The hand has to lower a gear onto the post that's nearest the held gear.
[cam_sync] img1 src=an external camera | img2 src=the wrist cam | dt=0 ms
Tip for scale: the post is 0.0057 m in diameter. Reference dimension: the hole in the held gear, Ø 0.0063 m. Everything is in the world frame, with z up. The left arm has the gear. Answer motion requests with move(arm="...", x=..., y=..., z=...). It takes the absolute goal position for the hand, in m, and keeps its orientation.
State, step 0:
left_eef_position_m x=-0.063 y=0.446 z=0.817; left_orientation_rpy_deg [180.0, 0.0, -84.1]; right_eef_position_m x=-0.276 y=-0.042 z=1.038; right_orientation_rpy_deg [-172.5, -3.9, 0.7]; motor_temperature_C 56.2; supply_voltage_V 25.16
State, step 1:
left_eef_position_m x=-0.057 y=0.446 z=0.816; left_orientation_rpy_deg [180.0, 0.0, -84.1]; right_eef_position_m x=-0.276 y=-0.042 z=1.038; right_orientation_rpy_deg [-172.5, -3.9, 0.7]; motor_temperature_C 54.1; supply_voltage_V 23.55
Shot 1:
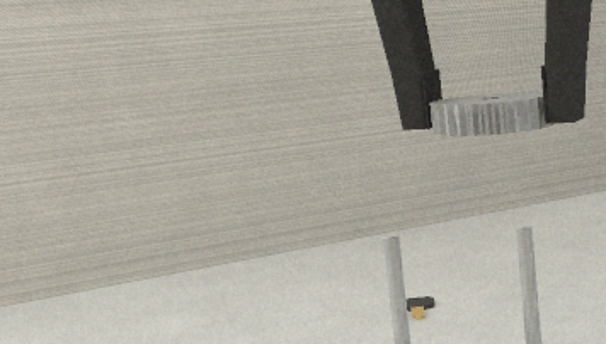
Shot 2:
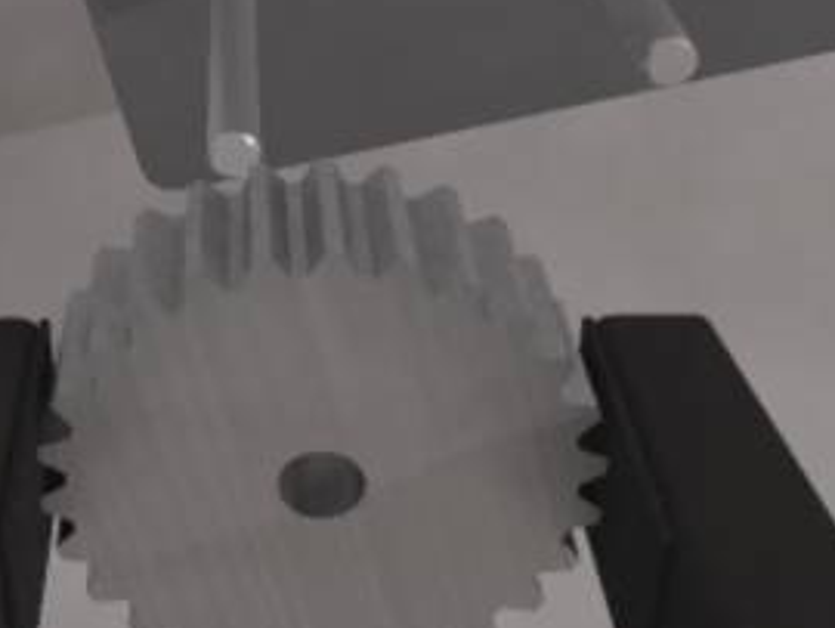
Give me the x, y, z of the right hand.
x=-0.276 y=-0.042 z=1.038
